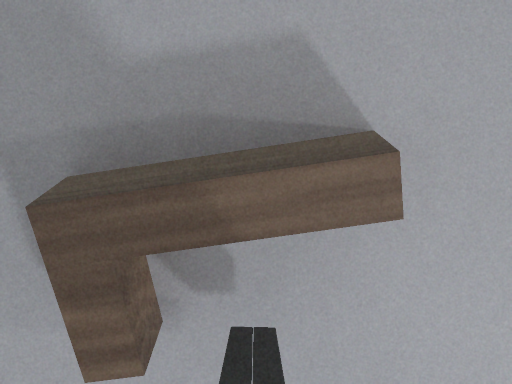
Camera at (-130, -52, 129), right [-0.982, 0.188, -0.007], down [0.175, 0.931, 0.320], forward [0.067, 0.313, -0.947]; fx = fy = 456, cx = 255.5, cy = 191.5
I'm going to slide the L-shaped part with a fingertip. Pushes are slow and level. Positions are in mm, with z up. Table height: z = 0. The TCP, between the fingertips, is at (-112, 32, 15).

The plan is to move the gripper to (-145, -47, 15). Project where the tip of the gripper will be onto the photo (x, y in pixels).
(324, 48)

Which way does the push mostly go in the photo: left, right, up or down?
up

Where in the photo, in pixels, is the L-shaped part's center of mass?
(186, 226)

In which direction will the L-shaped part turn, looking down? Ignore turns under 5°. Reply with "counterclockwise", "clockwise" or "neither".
counterclockwise

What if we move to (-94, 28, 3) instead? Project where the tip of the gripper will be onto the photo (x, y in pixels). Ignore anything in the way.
(193, 319)

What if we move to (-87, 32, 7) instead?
(175, 340)

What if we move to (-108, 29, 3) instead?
(238, 314)

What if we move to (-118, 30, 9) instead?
(269, 324)

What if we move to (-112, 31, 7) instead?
(252, 326)
